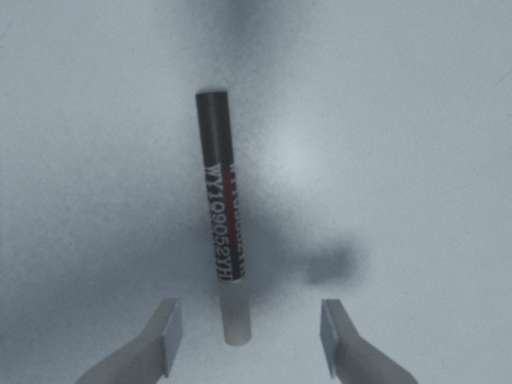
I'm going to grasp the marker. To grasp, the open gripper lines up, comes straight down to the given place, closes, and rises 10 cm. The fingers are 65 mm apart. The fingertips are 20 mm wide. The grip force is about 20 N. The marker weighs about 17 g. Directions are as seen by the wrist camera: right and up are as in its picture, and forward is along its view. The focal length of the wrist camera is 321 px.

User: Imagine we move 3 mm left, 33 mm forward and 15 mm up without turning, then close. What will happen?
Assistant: It's held firmly, and lifts cleanly.
